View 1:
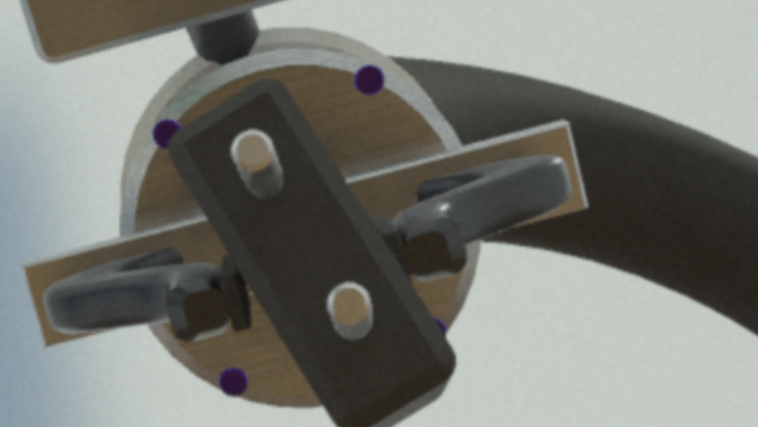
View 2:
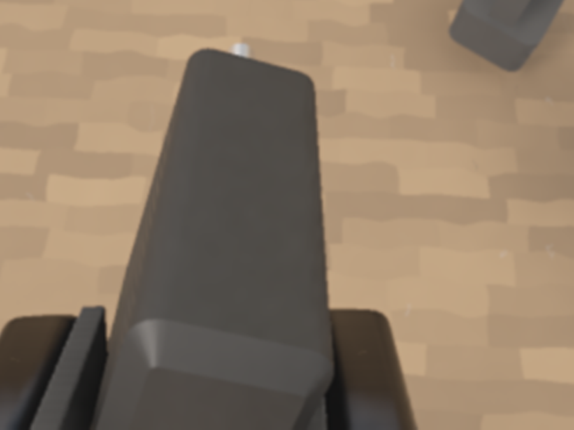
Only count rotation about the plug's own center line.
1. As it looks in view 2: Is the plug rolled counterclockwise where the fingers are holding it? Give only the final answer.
no
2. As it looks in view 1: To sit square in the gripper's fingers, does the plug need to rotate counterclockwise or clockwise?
clockwise
